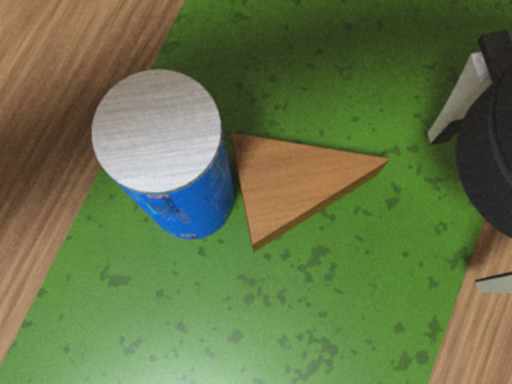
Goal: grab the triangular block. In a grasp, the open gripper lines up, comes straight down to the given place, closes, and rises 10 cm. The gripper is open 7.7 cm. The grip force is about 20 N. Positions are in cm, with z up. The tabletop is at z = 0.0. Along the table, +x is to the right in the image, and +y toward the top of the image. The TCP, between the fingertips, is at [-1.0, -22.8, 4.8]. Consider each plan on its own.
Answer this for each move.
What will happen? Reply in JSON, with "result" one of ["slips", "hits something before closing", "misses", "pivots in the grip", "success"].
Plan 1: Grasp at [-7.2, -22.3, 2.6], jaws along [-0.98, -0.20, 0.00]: {"result": "hits something before closing"}
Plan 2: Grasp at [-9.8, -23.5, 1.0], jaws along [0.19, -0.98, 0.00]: {"result": "hits something before closing"}
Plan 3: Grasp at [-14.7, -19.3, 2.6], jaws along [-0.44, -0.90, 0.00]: {"result": "hits something before closing"}
